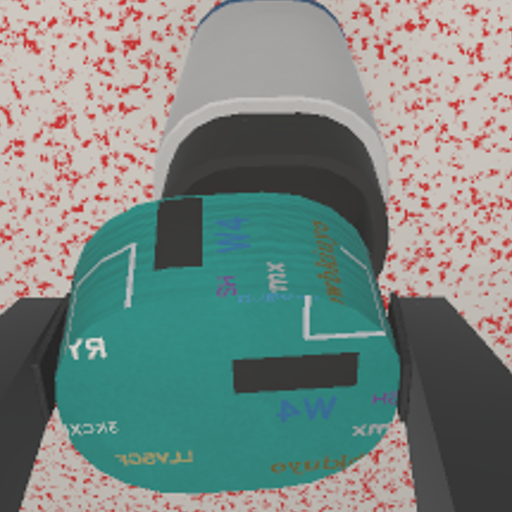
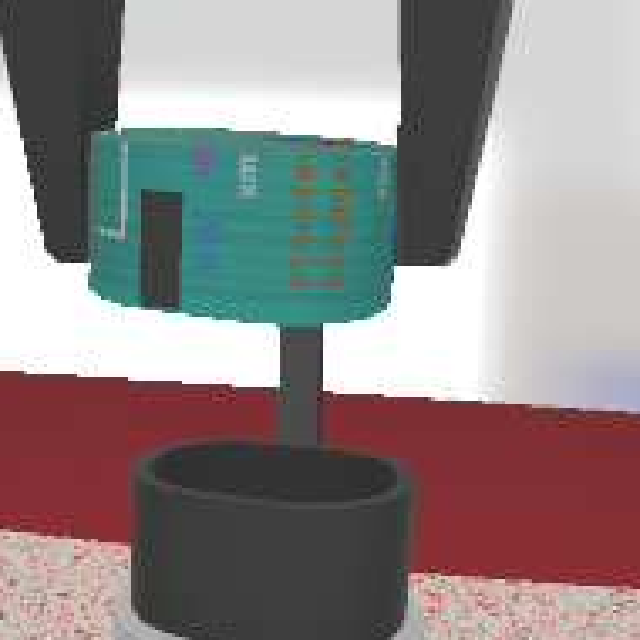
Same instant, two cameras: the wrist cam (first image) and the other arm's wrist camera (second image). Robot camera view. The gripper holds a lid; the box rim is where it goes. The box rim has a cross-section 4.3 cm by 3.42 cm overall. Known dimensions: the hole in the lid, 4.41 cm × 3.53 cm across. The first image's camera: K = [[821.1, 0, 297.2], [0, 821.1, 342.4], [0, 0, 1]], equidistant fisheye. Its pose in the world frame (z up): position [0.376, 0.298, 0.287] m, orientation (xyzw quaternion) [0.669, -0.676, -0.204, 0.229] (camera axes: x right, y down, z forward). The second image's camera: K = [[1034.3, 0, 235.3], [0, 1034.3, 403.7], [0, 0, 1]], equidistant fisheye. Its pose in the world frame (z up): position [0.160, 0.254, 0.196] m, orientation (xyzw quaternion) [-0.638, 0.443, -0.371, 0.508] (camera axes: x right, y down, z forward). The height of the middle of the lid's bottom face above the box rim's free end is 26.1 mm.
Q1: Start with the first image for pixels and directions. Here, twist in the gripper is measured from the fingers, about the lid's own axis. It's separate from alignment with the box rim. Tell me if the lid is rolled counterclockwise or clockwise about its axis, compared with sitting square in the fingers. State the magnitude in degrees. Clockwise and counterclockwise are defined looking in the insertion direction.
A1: Clockwise, 1°
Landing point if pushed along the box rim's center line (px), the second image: (235, 456)
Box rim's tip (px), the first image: (272, 241)
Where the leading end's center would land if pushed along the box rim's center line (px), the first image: (229, 219)
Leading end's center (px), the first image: (223, 296)
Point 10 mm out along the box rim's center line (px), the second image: (275, 404)
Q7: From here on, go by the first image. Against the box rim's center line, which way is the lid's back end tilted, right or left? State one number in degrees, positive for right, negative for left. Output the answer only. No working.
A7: +4
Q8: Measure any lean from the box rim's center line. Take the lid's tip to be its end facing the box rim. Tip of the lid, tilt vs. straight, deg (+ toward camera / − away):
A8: 6°
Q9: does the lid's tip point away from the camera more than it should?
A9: no
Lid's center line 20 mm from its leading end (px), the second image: (245, 159)
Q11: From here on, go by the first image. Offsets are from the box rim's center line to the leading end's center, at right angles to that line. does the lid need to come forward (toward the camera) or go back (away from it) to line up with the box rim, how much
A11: back, 4.3 mm
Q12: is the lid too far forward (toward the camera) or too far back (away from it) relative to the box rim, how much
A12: too far forward, 4.3 mm
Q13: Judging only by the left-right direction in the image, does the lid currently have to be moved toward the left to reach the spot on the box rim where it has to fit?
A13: No
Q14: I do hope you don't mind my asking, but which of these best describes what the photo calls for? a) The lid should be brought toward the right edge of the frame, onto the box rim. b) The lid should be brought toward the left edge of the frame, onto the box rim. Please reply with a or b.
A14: a
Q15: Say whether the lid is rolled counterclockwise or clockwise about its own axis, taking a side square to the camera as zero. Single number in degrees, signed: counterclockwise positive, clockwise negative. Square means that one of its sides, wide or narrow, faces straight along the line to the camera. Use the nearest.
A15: +1
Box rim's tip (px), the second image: (273, 469)
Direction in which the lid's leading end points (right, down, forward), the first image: [-0.10, -0.67, 0.74]
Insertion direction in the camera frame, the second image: [-0.02, 0.98, 0.21]
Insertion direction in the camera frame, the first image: [-0.04, -0.58, 0.81]
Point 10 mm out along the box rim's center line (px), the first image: (273, 268)
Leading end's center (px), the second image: (239, 290)
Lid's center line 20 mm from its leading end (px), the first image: (228, 389)
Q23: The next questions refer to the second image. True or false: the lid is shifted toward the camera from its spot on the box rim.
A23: False
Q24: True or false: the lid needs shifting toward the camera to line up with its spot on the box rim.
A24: True
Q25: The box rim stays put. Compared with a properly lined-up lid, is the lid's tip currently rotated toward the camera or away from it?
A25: The tip is rotated 7° away from the camera.
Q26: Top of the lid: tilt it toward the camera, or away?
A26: Away
